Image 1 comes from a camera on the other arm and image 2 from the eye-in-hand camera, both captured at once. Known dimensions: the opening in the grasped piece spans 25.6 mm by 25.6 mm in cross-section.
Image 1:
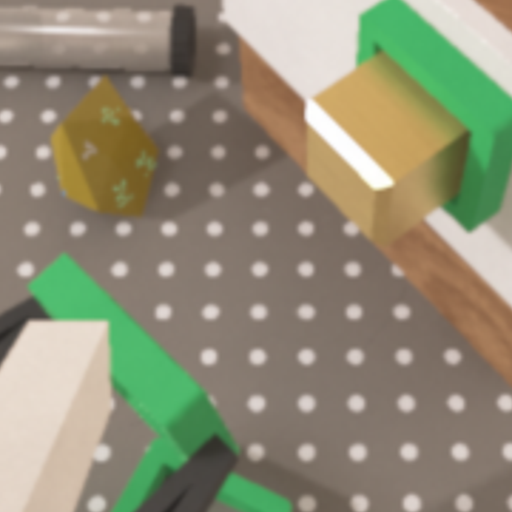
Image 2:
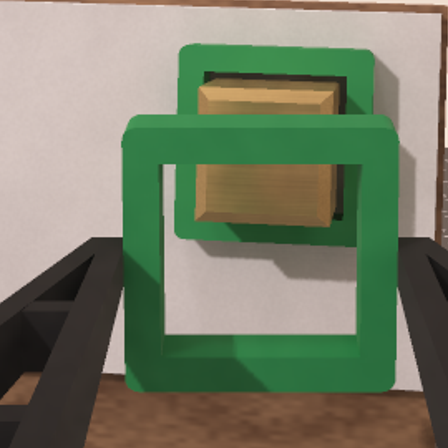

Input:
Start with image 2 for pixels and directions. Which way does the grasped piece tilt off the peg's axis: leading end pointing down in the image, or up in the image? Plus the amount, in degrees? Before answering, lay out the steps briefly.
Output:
Leading end at (260, 242)
10 mm back along its center line: (260, 266)
If it were straight, that would be at (252, 256)
The difference has a component of 10.6 px down in the image
At about 7.92 px/mm, that's 10.6 / 7.92 = 1.3 mm
Its back end leans asin(1.3 / 10) = 7° that way, so its leading end points up in the image
=> 7 degrees up
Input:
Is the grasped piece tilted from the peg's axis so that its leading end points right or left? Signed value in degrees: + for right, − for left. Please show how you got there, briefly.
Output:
Leading end at (260, 242)
10 mm back along its center line: (260, 266)
If it were straight, that would be at (252, 256)
The difference has a component of 7.9 px right
At about 7.9 px/mm, that's 7.9 / 7.9 = 1.0 mm
Its back end leans asin(1.0 / 10) = 6° that way, so its leading end points left
=> -6
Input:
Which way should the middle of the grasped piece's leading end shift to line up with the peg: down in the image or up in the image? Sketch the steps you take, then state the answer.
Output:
Leading end at (260, 242), peg at (262, 158)
Gap along the axis ≈ 43.9 mm
Pushed straight on, it lands at (287, 194)
Its miss has a component of 36.1 px down in the image
Scale that way ≈ 6.06 px/mm
Offset = 36.1 / 6.06 = 6.0 mm
=> Up
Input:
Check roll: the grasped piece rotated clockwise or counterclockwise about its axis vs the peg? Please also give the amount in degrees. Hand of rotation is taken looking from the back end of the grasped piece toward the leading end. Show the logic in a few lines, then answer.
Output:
Across its leading end, its midline runs from (129, 242) to (391, 242)
Matched to the peg, that would run from (129, 239) to (391, 244)
So it's rolled about 1° counterclockwise
=> 1 degree counterclockwise
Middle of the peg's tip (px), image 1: (339, 180)
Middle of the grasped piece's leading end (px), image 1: (155, 355)
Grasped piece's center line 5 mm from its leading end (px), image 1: (133, 376)
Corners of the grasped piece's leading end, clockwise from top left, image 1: (62, 249), (206, 391), (242, 453), (115, 325)
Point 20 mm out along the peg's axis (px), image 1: (251, 242)
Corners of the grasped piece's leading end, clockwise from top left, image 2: (127, 113), (393, 113), (389, 366), (131, 366)
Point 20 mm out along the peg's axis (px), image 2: (249, 173)
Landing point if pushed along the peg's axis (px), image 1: (353, 213)
